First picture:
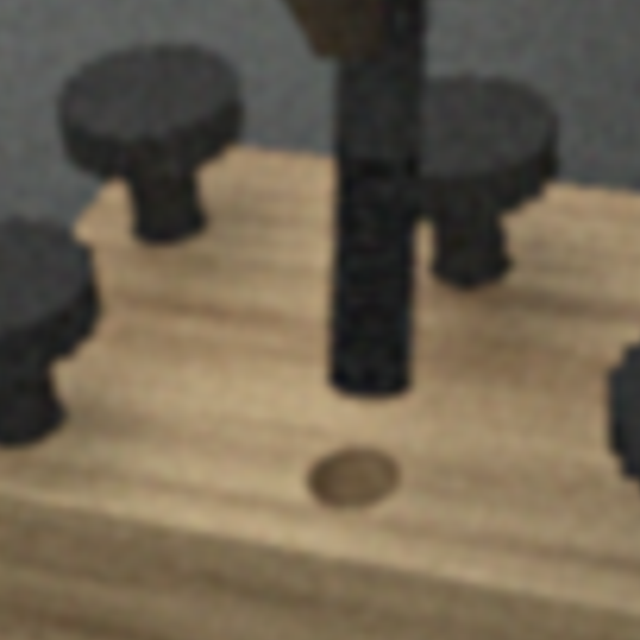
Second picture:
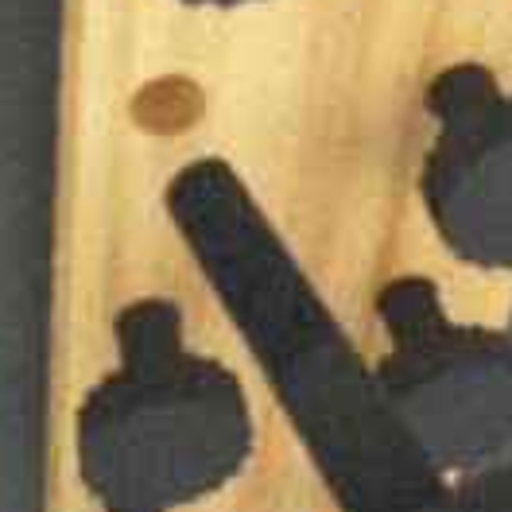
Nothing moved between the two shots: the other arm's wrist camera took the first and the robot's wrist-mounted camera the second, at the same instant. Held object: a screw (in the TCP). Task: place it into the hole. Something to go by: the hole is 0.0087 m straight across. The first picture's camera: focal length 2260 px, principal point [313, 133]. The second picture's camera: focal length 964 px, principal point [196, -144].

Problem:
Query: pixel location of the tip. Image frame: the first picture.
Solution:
[369, 385]

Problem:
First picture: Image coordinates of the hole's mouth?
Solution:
[353, 478]

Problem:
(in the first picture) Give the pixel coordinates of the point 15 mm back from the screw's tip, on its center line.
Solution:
[375, 221]

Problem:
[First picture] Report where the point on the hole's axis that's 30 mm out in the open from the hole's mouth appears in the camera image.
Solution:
[317, 194]

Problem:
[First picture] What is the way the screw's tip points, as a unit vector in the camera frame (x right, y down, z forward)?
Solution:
[-0.02, 0.96, 0.28]

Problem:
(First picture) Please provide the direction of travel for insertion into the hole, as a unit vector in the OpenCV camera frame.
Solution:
[0.11, 0.85, 0.52]

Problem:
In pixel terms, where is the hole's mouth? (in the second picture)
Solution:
[168, 106]

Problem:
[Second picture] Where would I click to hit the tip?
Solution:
[197, 184]

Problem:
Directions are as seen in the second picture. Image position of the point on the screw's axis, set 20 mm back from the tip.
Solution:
[305, 355]

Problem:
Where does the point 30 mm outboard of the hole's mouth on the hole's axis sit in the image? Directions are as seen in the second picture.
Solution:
[225, 360]

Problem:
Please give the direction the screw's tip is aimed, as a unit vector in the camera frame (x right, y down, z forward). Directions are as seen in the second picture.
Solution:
[-0.45, -0.45, 0.77]

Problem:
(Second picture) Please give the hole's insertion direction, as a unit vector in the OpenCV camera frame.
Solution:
[-0.18, -0.45, 0.88]

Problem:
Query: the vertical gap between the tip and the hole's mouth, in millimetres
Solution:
9 mm

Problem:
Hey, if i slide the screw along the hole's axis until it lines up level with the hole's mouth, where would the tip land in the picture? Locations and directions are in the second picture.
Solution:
[181, 119]

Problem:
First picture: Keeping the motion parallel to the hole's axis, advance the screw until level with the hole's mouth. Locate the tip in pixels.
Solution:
[379, 470]

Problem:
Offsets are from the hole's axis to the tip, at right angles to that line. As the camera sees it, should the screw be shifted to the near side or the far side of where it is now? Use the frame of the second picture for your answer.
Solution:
the near side

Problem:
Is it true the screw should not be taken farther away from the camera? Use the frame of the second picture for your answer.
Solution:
Yes

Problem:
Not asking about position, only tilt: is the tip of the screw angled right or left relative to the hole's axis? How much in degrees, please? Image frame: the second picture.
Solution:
Left, 16°

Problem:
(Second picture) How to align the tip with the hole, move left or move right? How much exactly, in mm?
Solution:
Left, 1 mm

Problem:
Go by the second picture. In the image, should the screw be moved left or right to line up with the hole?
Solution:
Left

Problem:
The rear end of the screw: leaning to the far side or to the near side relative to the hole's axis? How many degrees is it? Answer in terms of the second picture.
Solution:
Far side, 6°

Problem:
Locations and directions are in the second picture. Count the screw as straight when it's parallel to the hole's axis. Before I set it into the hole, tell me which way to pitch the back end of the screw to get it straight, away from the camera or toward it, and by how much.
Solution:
Toward the camera by 6°

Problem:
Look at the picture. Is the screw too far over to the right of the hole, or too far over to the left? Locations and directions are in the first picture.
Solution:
right
